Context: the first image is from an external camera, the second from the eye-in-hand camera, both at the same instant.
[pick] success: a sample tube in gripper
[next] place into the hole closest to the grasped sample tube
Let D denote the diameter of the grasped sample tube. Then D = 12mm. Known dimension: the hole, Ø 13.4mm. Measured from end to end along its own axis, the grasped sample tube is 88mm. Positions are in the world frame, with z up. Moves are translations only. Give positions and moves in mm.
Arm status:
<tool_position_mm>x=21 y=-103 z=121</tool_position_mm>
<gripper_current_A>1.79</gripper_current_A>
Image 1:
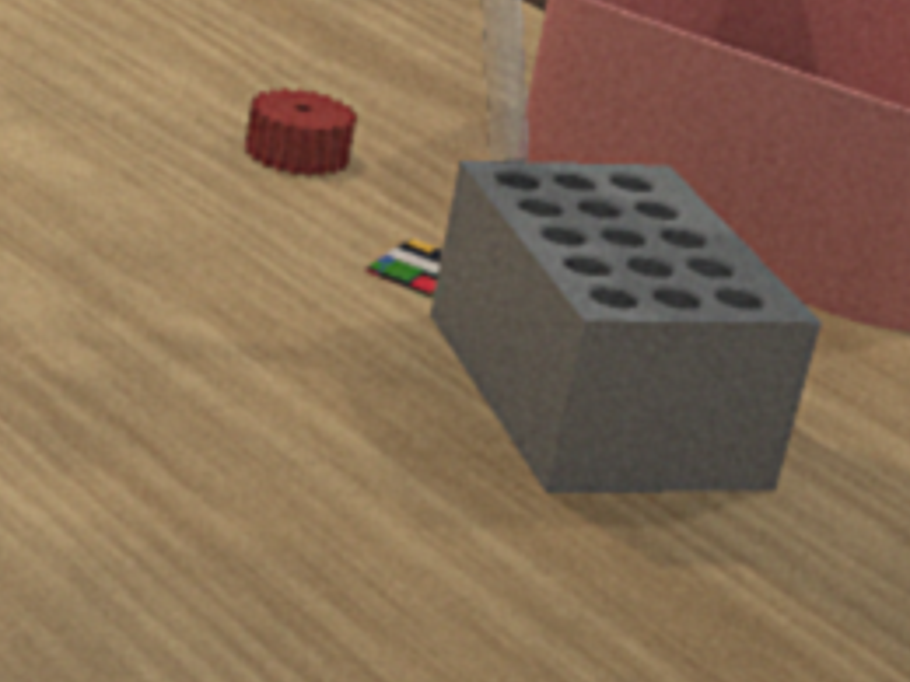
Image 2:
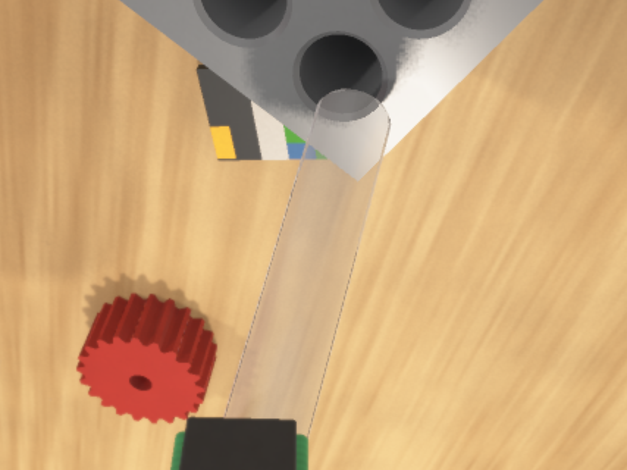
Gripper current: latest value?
1.79 A
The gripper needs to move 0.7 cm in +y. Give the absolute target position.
x=21 y=-96 z=121
